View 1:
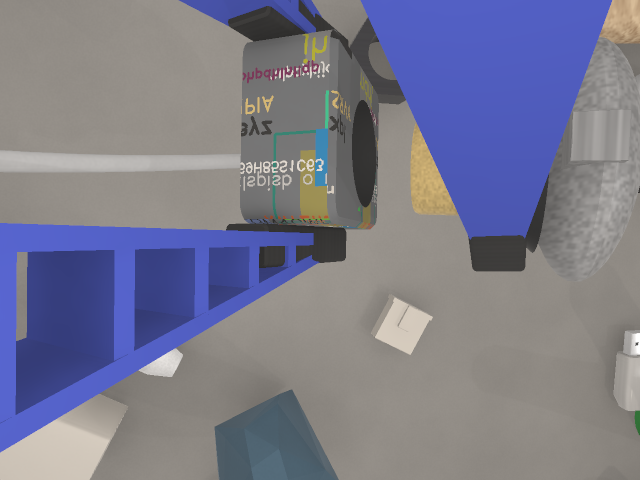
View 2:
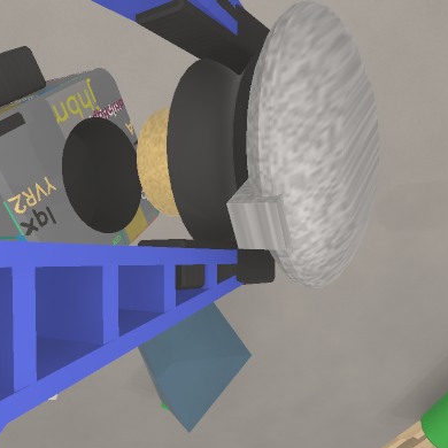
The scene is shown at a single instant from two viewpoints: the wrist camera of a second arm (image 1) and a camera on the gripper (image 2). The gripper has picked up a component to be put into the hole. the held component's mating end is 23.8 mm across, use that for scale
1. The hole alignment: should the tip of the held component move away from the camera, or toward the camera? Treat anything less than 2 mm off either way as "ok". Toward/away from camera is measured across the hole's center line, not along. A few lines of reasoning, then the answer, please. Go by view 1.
View 1: tip at (417, 166), hole at (365, 154)
View 2: tip at (168, 163), hole at (106, 176)
Let g be the gap along the axis, d the offset away from view 1's camera, and s the offset downward in view 1
s ≈ 3.4 mm
In view 1 it looks 12.8 mm out along the axis: 0.97 g + 0.22 d = 12.8
In view 2 it looks -1.2 mm across the axis (down is positive): -0.54 d + 0.84 s = -1.2
Solving: g = 11.5 mm, d = 7.5 mm
Answer: Toward
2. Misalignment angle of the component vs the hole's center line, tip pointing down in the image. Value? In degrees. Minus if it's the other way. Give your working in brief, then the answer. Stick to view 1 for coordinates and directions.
Tip at (417, 166)
30 mm back along its center line: (552, 165)
If it were straight, that would be at (552, 161)
The difference has a component of 4.0 px down in the image
At about 4.5 px/mm, that's 4.0 / 4.5 = 0.9 mm
Its tail end leans asin(0.9 / 30) = 2° that way, so its tip points up in the image
Answer: -2
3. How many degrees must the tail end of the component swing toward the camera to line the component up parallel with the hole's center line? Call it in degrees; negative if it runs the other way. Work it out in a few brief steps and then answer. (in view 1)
If it were straight, the component would be seen about 84° from end-on
It's seen about 82° from end-on
Its tail end leans 84 - 82 = 2° toward the camera, so its tip points away from the camera
Answer: -2
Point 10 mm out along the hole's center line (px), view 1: (407, 152)
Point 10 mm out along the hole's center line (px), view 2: (141, 172)
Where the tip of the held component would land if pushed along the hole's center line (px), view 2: (129, 168)
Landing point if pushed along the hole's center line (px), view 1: (372, 168)
